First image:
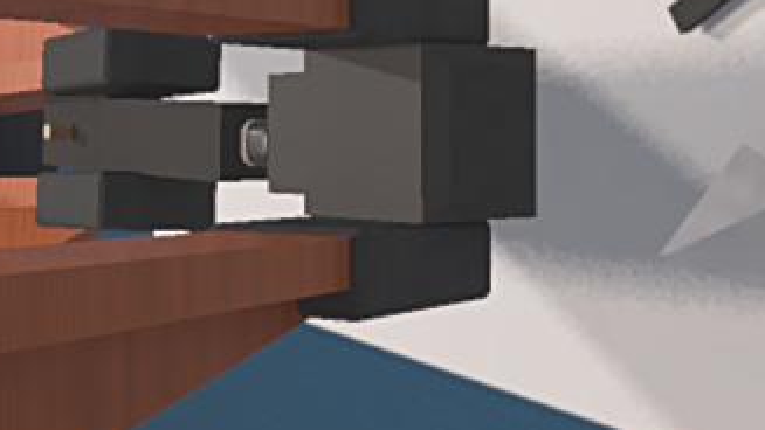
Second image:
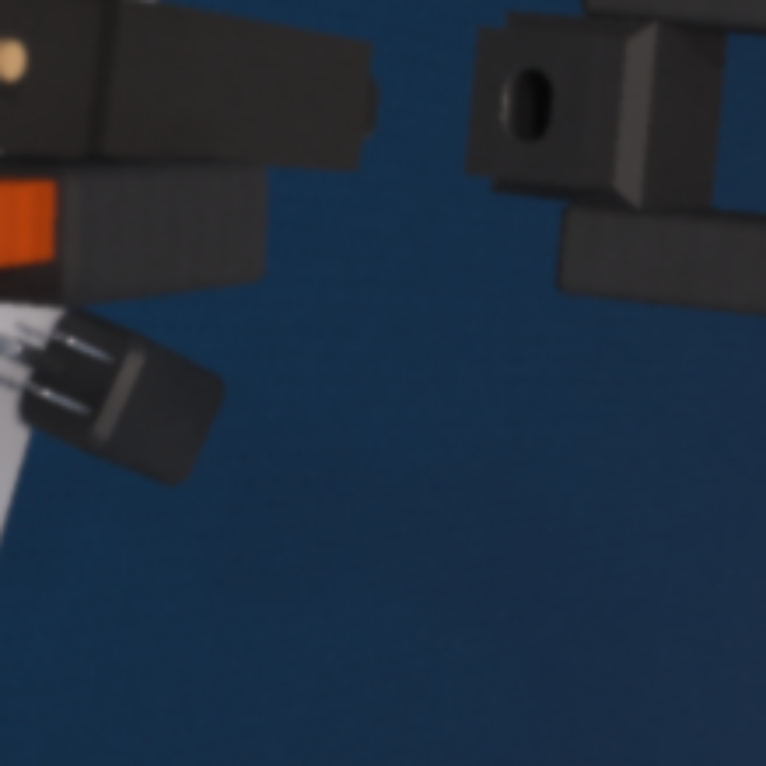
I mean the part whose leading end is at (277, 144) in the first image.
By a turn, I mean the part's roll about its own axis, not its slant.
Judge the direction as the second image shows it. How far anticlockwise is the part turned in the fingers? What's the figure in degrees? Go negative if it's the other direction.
-4
